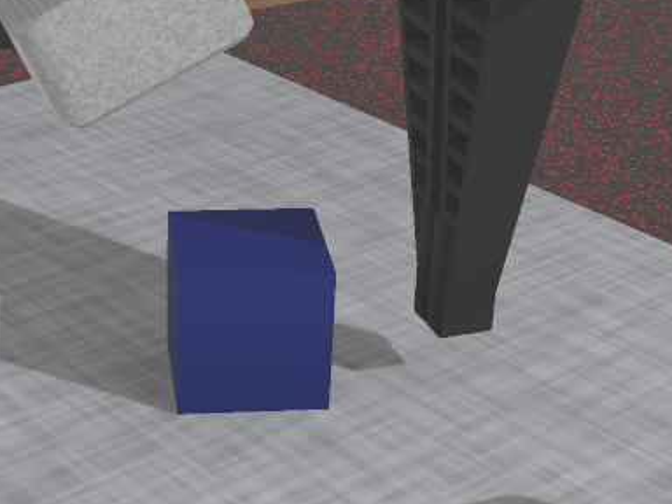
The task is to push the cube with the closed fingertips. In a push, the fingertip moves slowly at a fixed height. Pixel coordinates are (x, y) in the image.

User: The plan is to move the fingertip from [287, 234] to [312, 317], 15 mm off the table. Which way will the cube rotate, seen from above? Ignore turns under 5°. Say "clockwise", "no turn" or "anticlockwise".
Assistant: clockwise
